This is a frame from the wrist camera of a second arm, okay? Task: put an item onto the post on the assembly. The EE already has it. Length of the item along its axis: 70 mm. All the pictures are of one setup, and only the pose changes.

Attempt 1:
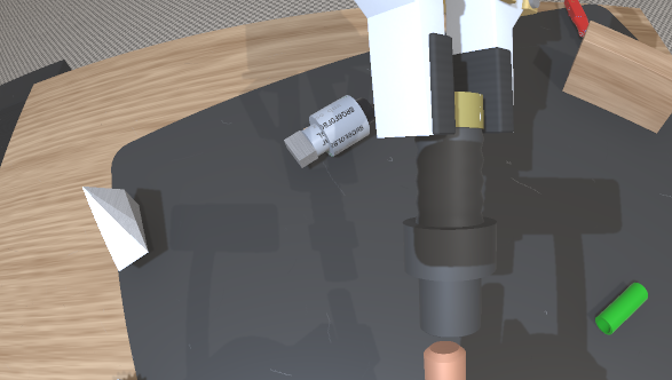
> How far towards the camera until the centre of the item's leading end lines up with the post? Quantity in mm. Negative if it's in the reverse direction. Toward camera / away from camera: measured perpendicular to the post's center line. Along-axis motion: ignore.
4.2
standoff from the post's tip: 5.4 mm

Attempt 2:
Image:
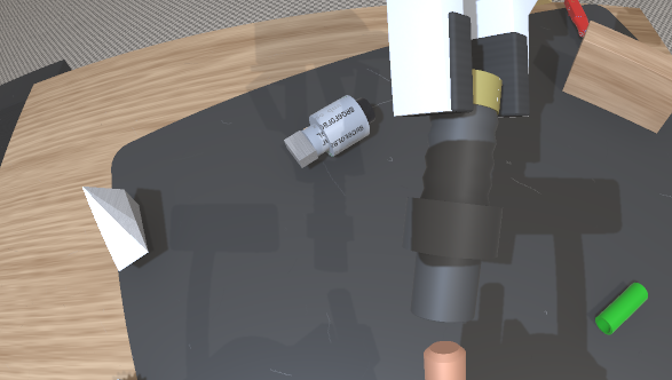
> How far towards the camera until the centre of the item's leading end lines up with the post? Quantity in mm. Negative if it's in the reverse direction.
-1.7
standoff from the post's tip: 12.0 mm

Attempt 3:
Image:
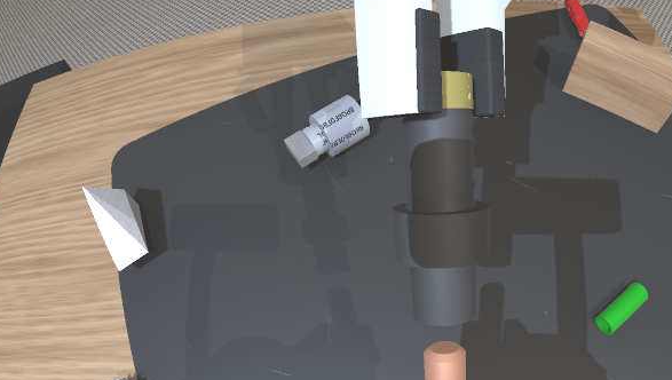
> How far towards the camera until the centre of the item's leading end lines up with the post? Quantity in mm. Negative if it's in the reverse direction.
1.5
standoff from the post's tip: 10.6 mm

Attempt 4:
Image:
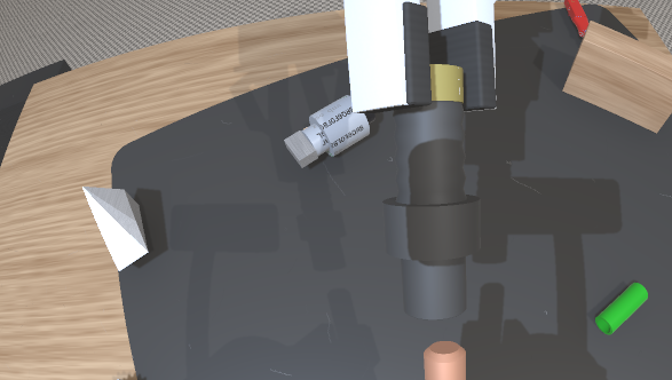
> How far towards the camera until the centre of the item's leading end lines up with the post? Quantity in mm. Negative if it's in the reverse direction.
1.7
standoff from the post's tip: 12.5 mm

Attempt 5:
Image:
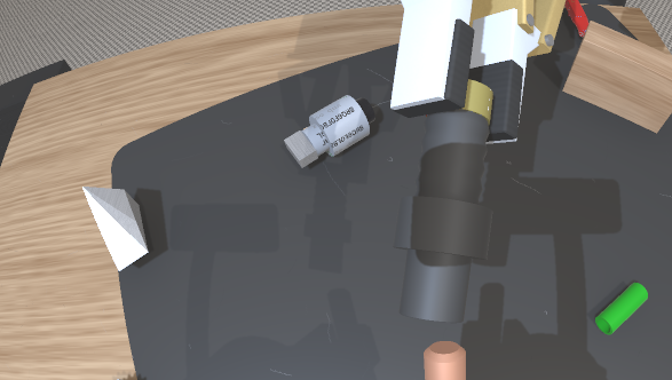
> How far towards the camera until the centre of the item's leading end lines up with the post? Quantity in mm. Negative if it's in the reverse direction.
-3.2
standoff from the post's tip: 11.7 mm

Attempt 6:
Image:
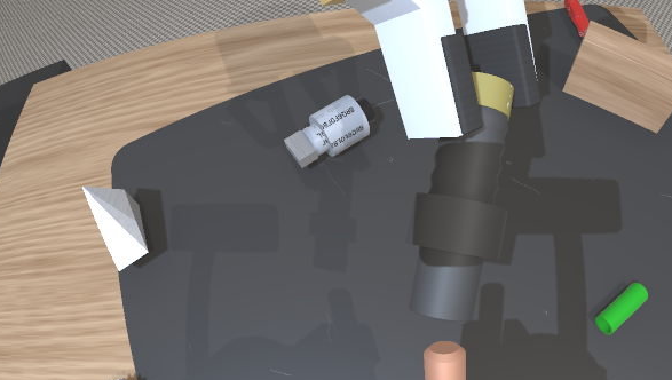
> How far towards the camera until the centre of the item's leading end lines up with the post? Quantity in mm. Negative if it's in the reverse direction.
-2.7
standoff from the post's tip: 12.5 mm

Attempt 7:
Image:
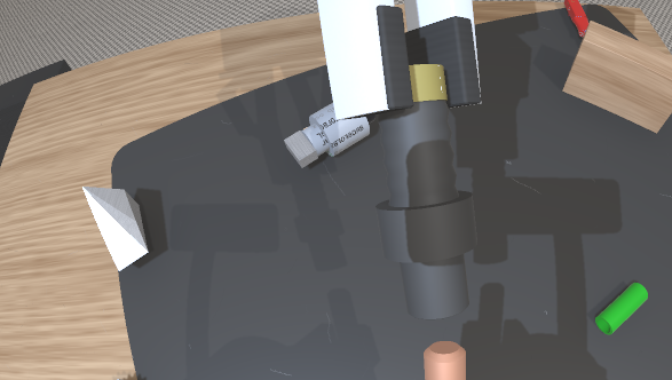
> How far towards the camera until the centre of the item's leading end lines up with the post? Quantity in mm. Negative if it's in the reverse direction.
2.5
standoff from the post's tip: 12.7 mm

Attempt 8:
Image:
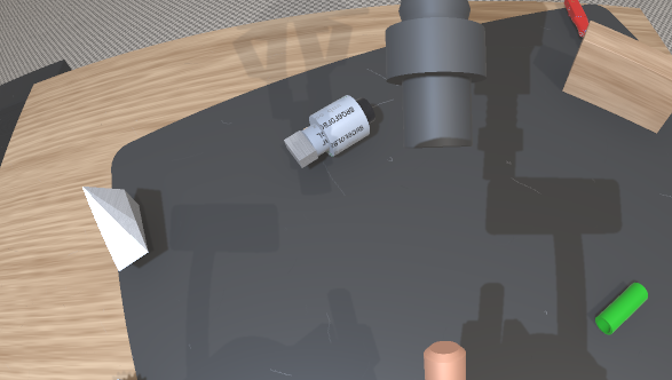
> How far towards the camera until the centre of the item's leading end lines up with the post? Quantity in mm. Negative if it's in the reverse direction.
0.0
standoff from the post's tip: 60.4 mm
